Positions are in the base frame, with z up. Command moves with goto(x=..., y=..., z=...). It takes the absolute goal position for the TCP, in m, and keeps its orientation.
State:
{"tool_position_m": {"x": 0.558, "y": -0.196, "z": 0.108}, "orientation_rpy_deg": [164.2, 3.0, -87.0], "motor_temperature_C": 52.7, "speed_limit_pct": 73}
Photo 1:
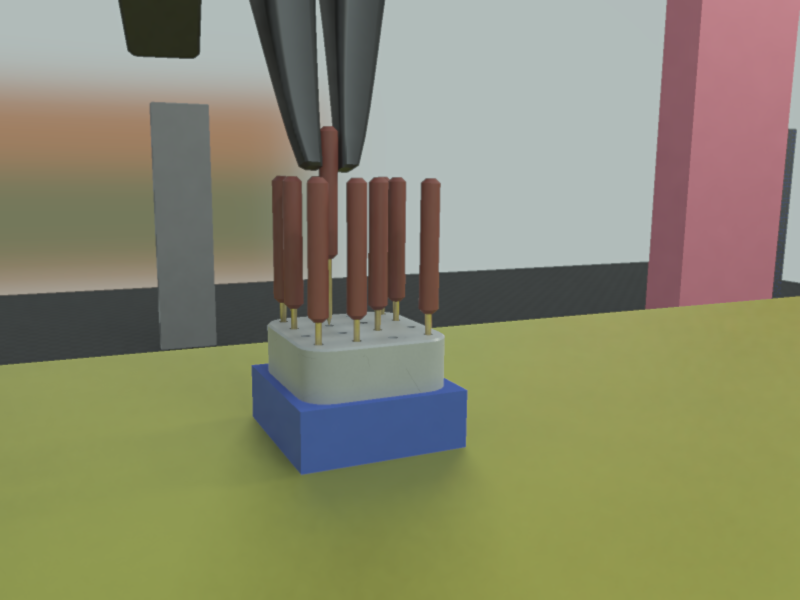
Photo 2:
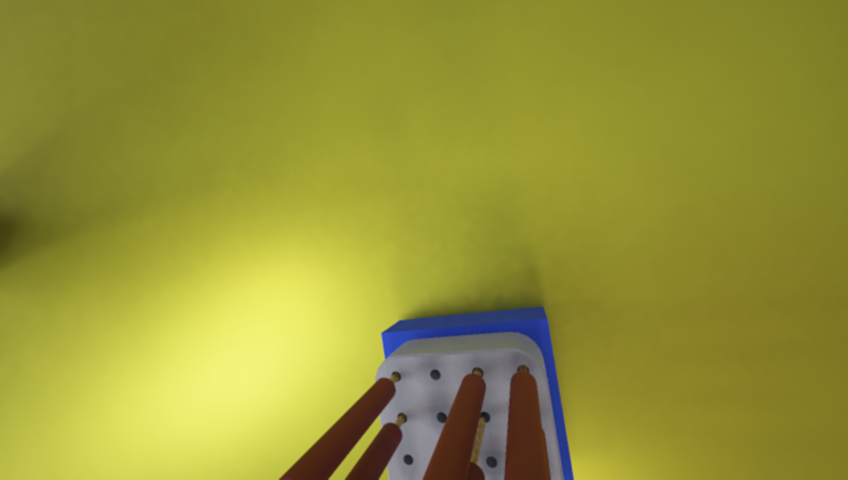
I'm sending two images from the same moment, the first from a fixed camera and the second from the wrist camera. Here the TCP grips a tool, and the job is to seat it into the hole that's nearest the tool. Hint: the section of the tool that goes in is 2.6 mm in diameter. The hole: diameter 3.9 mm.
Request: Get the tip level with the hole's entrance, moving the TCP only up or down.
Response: goto(x=0.558, y=-0.196, z=0.108)
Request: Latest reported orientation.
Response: [164.2, 3.0, -87.0]
